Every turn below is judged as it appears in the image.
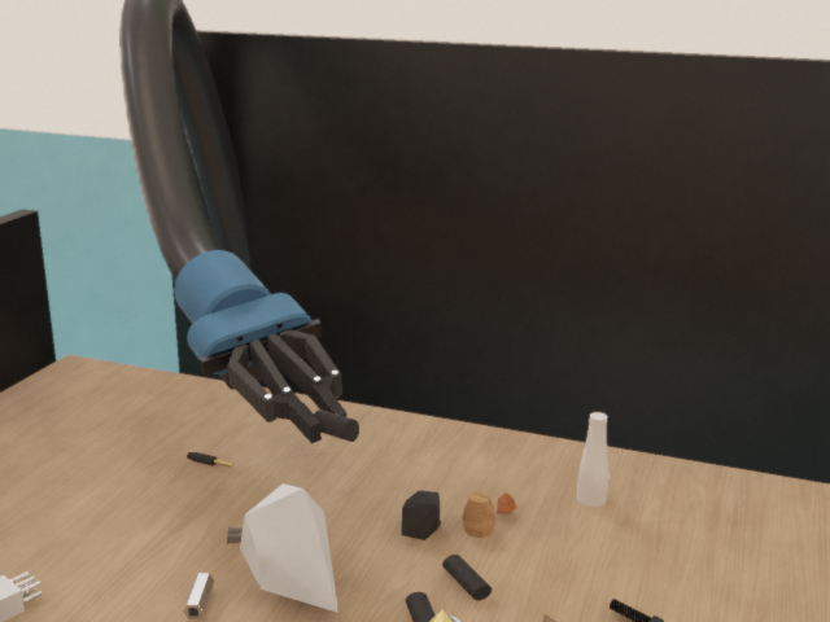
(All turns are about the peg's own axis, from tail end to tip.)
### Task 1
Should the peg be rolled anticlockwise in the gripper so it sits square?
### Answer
yes
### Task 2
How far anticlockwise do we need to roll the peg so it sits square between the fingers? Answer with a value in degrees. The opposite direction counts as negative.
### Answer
+18
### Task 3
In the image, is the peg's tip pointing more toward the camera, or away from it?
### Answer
toward
